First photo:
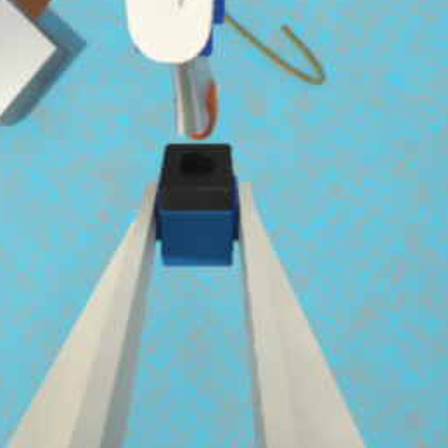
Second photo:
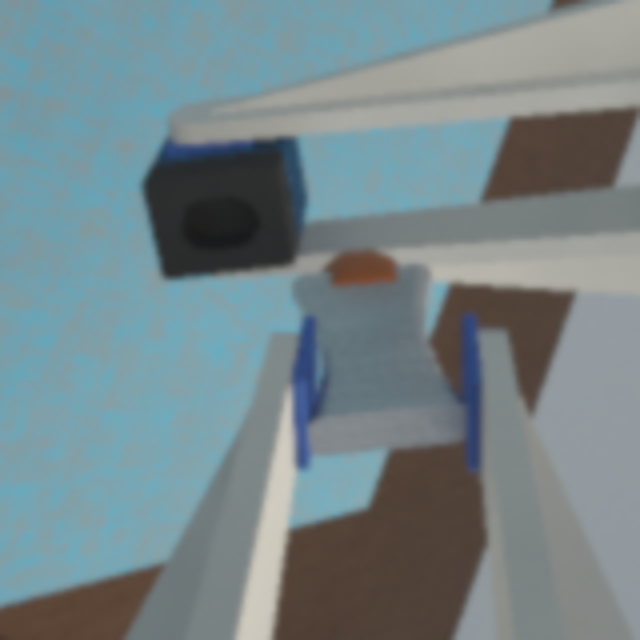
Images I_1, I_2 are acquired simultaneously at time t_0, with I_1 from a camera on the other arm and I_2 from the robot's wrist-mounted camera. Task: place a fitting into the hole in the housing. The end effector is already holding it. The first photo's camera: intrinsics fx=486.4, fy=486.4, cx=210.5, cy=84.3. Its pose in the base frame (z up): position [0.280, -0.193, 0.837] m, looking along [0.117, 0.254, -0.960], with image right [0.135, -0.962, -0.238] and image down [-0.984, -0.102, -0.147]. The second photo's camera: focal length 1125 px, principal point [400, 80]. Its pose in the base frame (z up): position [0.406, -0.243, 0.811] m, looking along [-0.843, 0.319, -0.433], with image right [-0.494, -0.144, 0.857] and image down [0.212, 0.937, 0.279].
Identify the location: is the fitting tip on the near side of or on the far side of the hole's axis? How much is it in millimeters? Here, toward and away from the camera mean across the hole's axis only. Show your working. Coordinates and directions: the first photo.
The first photo: tip at [200, 128], hole at [197, 163]
The second photo: tip at [358, 264], hole at [219, 223]
Let g be the gap along the axis, d the offset away from the first photo's camera, and s the offset to the right in the first photo
s ≈ 0.9 mm
In the first photo it looks 6.7 mm out along the axis: 0.86 g + 0.52 d = 6.7
In the second photo it looks 19.8 mm across the axis (right is positive): -0.87 d - 0.5 s = 19.8
Solving: g = 21.9 mm, d = -23.3 mm
So: 23.3 mm to the near side
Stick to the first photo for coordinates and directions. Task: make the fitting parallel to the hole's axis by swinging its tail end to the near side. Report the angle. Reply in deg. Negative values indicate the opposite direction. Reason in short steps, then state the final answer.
If it were straight, the fitting would be seen about 63° from end-on
It's seen about 56° from end-on
Its tail end leans 63 - 56 = 7° to the near side, so its tip points to the far side
So: -7
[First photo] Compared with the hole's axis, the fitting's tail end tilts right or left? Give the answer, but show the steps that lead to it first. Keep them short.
Tip at [200, 128]
10 mm back along its center line: [193, 84]
If it were straight, that would be at [200, 81]
The difference has a component of 7.1 px left
At about 5.38 px/mm, that's 7.1 / 5.38 = 1.3 mm
Its tail end leans asin(1.3 / 10) = 7° that way, so its tip points right
So: left
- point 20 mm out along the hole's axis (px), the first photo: [196, 91]
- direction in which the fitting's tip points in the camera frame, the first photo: [0.13, 0.86, 0.49]
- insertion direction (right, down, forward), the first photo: [0.00, 0.93, 0.37]
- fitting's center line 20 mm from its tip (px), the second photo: [376, 356]
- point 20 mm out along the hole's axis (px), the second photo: [196, 286]
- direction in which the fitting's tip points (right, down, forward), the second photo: [-0.14, -0.42, 0.90]
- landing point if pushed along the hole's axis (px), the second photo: [363, 197]
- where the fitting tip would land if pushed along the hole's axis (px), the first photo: [201, 221]
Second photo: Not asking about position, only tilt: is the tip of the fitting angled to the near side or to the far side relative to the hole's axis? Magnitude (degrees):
4° to the near side
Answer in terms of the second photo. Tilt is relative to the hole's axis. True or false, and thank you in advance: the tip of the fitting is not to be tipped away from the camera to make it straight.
False
